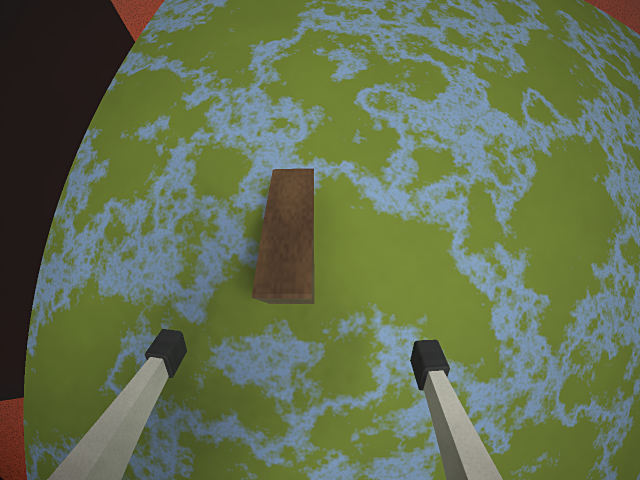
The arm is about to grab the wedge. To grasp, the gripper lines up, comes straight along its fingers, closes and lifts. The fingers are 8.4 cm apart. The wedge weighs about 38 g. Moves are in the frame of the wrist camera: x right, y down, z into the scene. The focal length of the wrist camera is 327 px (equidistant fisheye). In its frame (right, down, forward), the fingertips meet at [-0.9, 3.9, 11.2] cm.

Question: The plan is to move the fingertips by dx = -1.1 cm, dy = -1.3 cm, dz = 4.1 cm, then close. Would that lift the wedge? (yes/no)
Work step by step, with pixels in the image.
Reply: Open fingertips: [195, 290] and [366, 297]
Their height above the table: 4.4 cm
Way in: clear.
The fingers overlap it by 0.5 cm from their tips.
Width at the pads: 2.6 cm
Once gripped, the pads press on it head-on.
Weight: about 38 g
Center of mass: [289, 247]
The pads can hold that.
Answer: yes

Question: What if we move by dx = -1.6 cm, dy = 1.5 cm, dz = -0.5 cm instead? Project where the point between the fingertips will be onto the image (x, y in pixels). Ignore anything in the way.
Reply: [250, 391]

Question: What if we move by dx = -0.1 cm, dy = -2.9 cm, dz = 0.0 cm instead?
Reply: [292, 271]

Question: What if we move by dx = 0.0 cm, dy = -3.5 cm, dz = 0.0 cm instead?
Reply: [294, 253]

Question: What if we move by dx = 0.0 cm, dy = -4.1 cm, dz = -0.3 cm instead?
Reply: [293, 234]

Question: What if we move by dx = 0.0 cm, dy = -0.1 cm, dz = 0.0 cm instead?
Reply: [295, 347]

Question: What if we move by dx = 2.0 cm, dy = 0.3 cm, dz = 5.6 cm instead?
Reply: [340, 320]

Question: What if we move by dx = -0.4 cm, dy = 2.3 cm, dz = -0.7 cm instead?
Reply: [283, 416]
